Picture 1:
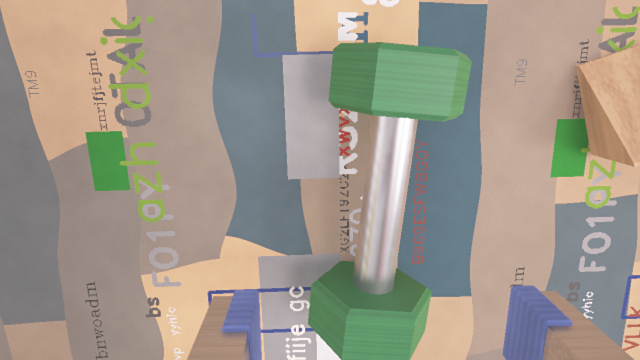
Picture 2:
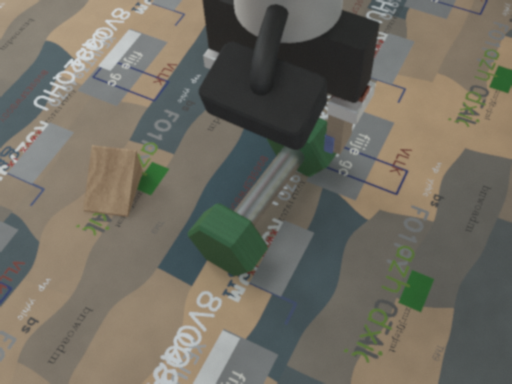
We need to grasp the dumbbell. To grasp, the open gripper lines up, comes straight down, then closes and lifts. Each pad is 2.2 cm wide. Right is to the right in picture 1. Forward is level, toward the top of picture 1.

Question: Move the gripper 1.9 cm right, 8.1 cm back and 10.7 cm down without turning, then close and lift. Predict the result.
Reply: A finger hits the dumbbell on the way in.

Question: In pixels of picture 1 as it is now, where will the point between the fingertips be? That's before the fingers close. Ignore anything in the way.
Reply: [379, 336]
